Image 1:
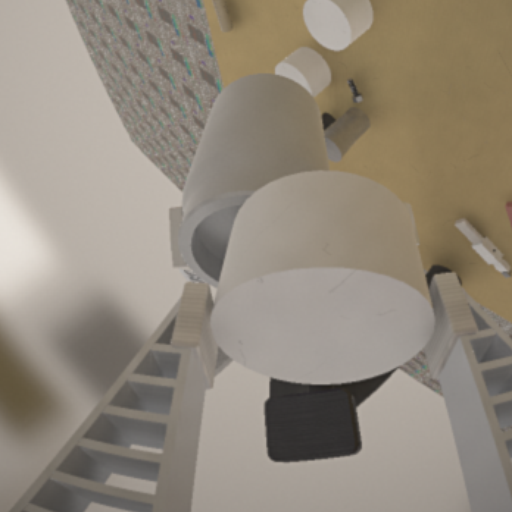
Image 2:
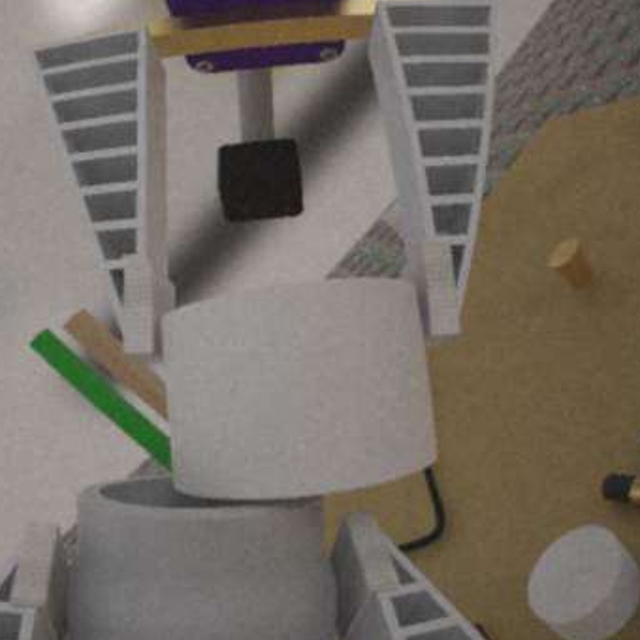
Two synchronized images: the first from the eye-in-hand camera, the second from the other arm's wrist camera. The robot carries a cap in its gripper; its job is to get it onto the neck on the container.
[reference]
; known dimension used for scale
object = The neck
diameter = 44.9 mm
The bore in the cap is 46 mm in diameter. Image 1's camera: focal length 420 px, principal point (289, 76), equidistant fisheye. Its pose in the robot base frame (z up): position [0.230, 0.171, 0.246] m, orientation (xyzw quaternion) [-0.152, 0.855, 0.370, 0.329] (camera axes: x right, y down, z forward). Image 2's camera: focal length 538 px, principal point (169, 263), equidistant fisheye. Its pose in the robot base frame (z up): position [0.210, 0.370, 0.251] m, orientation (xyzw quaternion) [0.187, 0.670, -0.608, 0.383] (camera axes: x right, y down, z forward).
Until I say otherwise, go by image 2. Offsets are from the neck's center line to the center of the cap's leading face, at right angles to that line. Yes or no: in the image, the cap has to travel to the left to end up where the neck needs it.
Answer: Yes

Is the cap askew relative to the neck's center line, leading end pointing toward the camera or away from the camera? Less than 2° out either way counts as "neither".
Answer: neither

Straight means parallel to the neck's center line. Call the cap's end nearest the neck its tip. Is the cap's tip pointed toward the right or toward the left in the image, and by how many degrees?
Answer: Toward the right, 4°

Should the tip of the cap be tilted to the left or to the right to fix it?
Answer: The tip should be tilted to the left.

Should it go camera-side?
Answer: Yes.

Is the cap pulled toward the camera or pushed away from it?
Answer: pushed
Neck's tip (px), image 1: (254, 252)
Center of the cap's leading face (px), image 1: (322, 242)
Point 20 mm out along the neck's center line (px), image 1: (249, 307)
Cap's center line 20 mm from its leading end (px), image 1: (322, 298)
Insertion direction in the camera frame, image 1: [-0.01, -0.37, 0.93]
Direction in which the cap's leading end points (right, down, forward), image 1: [0.06, -0.38, 0.92]
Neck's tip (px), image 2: (200, 489)
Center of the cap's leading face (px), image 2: (305, 473)
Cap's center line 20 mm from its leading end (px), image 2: (295, 369)
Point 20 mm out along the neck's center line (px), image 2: (198, 382)
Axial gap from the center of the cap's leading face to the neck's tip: 1.8 mm
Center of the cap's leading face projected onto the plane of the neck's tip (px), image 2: (305, 482)
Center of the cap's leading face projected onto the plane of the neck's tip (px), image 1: (322, 237)

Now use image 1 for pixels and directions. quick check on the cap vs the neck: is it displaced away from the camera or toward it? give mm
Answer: toward the camera, 6.0 mm

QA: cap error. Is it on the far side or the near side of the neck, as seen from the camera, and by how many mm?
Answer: Near side, 6.0 mm
